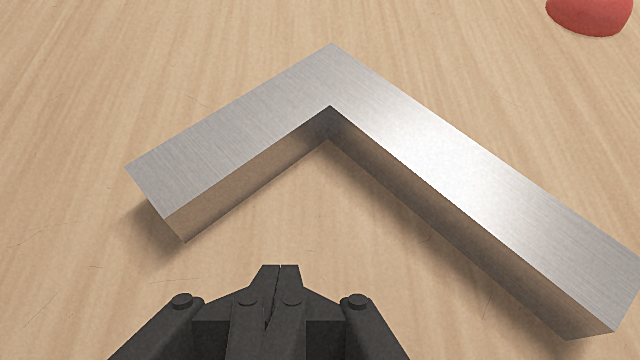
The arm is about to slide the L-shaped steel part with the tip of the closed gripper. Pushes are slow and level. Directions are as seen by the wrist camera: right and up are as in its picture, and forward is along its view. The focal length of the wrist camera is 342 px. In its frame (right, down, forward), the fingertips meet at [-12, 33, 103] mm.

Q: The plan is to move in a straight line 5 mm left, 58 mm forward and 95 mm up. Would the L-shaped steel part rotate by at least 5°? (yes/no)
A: yes

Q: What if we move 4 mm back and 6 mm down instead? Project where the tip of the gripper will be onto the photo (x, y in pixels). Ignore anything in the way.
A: [279, 315]

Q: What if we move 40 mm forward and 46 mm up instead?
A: [291, 150]
